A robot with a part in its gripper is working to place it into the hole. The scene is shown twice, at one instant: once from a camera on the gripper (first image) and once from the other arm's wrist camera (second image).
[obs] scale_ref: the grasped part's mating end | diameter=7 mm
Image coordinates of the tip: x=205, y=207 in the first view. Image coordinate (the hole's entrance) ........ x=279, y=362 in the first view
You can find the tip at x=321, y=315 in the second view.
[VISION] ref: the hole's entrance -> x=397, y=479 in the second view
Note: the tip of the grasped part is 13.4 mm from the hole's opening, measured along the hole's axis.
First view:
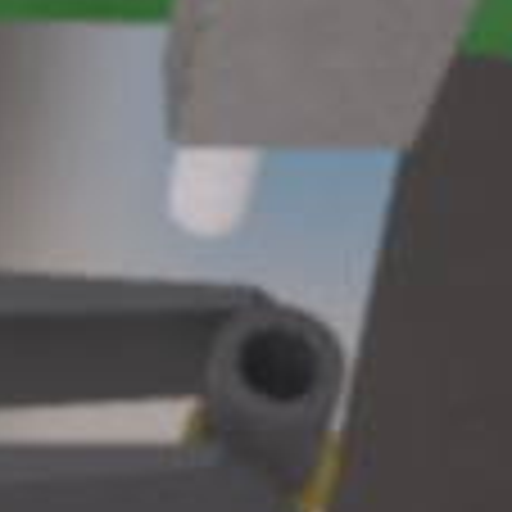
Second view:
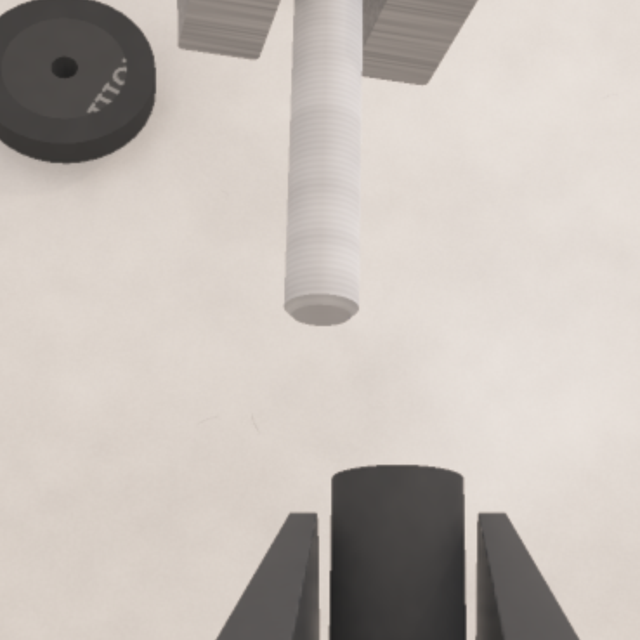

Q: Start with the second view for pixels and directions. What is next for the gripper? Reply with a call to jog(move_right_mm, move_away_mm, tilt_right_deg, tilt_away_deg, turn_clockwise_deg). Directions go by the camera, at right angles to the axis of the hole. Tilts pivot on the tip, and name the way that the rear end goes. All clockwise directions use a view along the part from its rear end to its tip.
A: jog(7.4, 9.5, 0, -2, 0)
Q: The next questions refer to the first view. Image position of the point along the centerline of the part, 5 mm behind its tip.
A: x=212, y=179
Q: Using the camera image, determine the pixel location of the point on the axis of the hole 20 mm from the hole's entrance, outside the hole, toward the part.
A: x=304, y=259
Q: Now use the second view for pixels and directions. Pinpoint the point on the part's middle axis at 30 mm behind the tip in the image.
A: x=327, y=38
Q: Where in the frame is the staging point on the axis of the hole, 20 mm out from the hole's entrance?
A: x=397, y=284
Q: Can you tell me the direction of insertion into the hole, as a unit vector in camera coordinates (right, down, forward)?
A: [0.00, 0.95, -0.32]
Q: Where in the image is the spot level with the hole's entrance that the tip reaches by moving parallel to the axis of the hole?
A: x=318, y=456
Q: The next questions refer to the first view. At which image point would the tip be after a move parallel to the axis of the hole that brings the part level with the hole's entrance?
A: x=193, y=277
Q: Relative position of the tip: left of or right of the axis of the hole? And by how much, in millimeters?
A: left, 9.6 mm
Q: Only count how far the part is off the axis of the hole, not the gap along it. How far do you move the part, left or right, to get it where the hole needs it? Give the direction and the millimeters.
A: 9.6 mm right
